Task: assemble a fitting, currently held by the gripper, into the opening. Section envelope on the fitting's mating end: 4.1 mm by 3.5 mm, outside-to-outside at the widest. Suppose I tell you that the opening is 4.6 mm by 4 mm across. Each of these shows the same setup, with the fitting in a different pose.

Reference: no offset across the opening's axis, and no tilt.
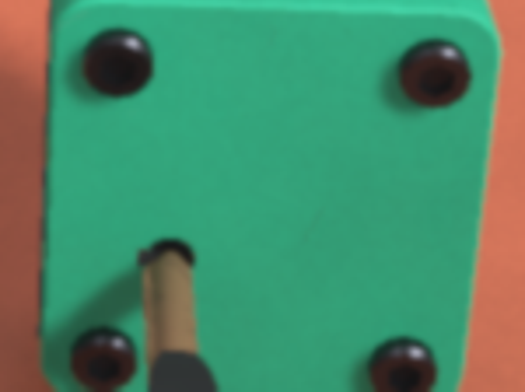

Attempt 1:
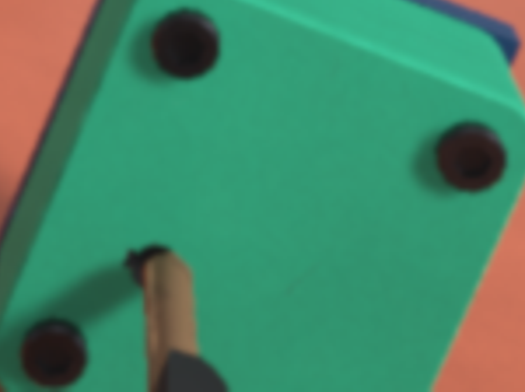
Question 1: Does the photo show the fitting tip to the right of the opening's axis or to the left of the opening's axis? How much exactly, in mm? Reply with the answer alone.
Right, 1.2 mm

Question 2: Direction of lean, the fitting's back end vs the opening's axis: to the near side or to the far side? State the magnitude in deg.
Far side, 13°
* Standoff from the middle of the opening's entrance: 0.9 mm

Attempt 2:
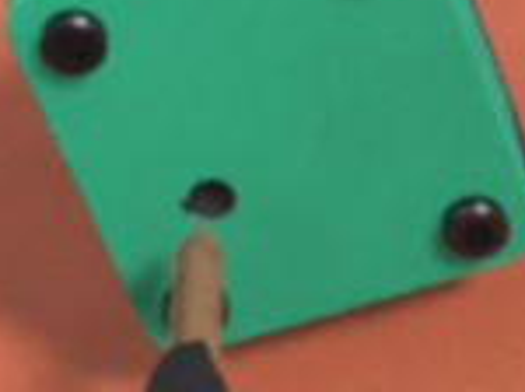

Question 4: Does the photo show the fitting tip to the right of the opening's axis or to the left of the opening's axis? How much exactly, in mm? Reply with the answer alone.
Left, 1.0 mm

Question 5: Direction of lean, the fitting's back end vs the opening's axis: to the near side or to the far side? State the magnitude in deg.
Far side, 5°
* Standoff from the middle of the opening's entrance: 6.5 mm

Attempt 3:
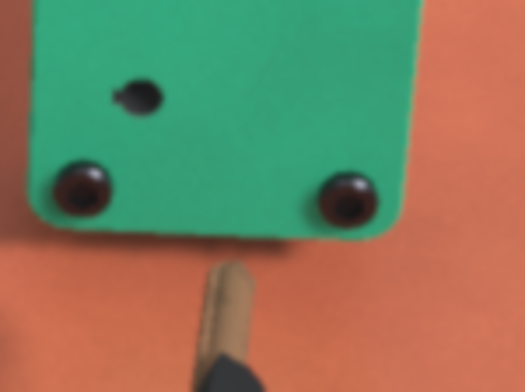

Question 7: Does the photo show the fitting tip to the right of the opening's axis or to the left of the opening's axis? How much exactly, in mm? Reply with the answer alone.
Right, 7.7 mm

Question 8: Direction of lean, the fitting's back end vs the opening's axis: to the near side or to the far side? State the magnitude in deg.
Near side, 1°
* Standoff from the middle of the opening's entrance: 25.1 mm
